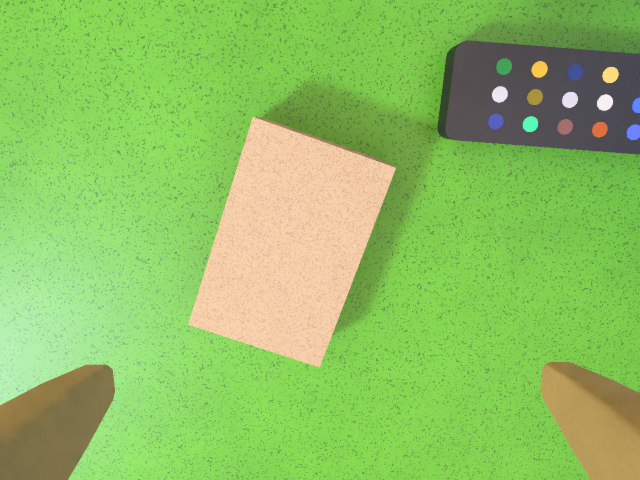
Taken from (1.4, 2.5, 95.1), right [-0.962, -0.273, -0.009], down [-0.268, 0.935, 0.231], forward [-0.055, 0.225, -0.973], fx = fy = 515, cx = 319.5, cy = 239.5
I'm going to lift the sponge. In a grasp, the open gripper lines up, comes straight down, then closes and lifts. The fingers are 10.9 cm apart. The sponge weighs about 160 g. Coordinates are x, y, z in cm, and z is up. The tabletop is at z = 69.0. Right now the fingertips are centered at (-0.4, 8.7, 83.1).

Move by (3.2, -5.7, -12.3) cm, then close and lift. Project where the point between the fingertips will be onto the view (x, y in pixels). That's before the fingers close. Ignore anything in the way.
(292, 120)

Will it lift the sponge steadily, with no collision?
No
